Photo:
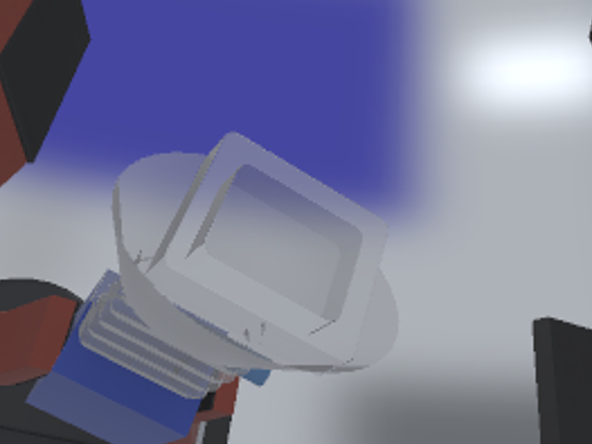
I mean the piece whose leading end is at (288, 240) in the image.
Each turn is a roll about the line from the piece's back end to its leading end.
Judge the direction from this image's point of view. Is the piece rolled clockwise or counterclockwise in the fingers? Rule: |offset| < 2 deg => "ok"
Clockwise
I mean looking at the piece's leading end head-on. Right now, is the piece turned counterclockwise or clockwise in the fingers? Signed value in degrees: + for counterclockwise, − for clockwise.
-14
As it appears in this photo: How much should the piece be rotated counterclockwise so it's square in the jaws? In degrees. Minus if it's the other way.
14
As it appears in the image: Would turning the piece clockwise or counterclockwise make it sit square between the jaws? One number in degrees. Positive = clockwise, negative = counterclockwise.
-14
